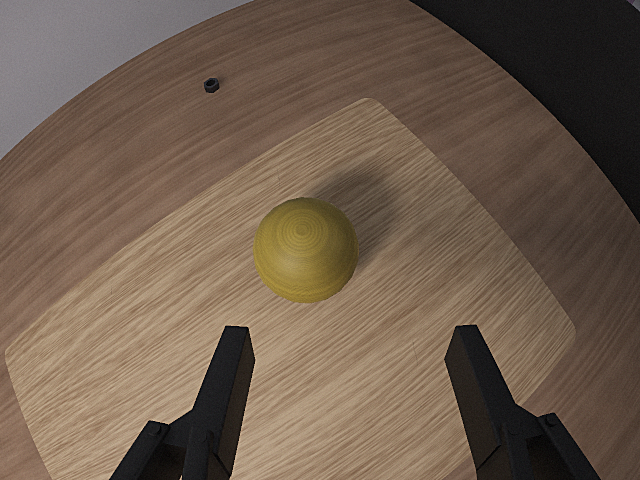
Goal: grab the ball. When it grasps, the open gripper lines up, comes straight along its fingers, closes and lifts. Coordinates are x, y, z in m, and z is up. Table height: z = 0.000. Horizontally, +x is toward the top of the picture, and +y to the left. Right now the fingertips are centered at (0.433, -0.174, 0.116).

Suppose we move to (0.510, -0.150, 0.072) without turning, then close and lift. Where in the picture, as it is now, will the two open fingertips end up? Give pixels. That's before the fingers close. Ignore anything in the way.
(235, 216) and (370, 216)

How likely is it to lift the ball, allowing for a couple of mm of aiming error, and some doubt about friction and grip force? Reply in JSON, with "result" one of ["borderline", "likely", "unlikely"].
{"result": "unlikely"}

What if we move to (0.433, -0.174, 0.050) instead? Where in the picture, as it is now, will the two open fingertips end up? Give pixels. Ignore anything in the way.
(276, 349) and (411, 349)

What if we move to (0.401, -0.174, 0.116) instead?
(251, 421) and (451, 418)

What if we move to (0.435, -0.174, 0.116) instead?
(252, 340) and (449, 339)

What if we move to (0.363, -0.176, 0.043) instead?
(280, 458) and (411, 456)
